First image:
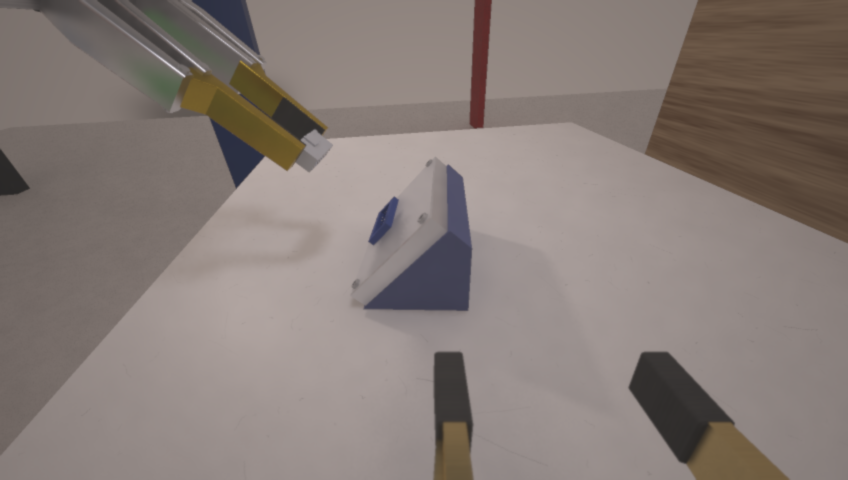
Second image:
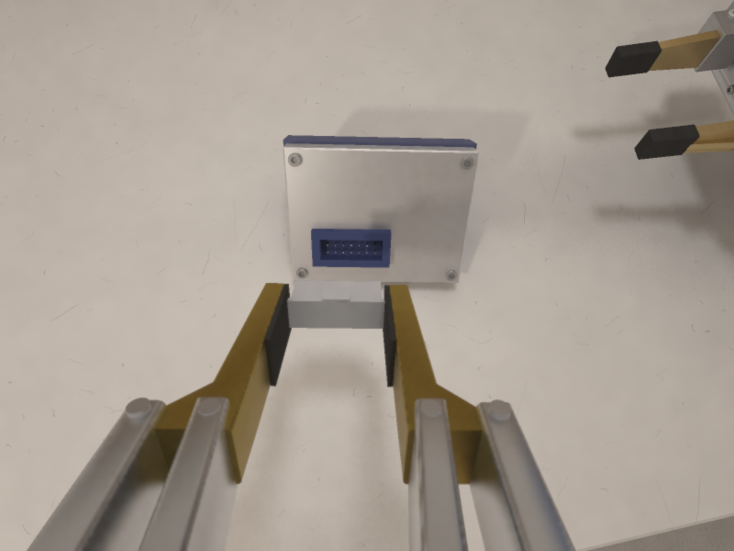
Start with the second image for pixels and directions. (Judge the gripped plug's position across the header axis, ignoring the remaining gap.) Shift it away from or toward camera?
Away
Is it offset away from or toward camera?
Toward
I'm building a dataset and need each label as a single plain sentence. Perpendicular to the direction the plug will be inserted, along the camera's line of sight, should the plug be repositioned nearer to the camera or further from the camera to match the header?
It should be repositioned further from the camera.
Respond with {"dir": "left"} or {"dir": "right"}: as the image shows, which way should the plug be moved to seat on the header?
{"dir": "right"}
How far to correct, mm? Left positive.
-4 mm
